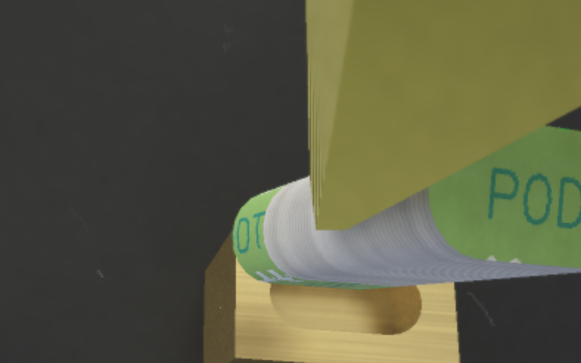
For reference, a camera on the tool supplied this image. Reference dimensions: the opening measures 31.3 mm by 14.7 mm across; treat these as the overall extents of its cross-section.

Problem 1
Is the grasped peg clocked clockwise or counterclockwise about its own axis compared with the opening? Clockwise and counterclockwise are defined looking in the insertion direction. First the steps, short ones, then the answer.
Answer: Across its leading end, its midline runs from [315, 286] to [321, 197]
Matched to the opening, that would run from [313, 286] to [323, 197]
So it's rolled about 4° counterclockwise
Answer: counterclockwise

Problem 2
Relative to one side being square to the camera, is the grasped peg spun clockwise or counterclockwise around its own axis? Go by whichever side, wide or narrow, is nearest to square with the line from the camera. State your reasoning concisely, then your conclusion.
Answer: Across its leading end, its midline runs from [315, 286] to [321, 197]
Square to the camera, that would run from [324, 285] to [311, 197]
So it's rolled about 14° clockwise
Answer: clockwise

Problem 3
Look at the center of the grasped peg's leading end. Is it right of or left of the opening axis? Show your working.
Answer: Leading end at [318, 242], opening at [345, 297]
Gap along the axis ≈ 27.9 mm
Pushed straight in, it lands at [262, 298]
Its miss has a component of 84.1 px left
Scale that way ≈ 4.87 px/mm
Offset = 84.1 / 4.87 = 17.3 mm
Answer: left

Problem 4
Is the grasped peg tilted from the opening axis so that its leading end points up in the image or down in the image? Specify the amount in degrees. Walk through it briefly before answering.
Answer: Leading end at [318, 242]
30 mm back along its center line: [479, 210]
If it were straight, that would be at [423, 136]
The difference has a component of 64.7 px down in the image
At about 7.88 px/mm, that's 64.7 / 7.88 = 8.2 mm
Its back end leans asin(8.2 / 30) = 16° that way, so its leading end points up in the image
Answer: up, 16°

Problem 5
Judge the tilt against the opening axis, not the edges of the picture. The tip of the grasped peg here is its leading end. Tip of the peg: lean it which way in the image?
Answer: Right

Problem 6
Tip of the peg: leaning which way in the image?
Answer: Left

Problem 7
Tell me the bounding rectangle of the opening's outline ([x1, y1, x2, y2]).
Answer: [270, 260, 421, 335]

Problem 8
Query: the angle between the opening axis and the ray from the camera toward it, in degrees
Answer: 31°
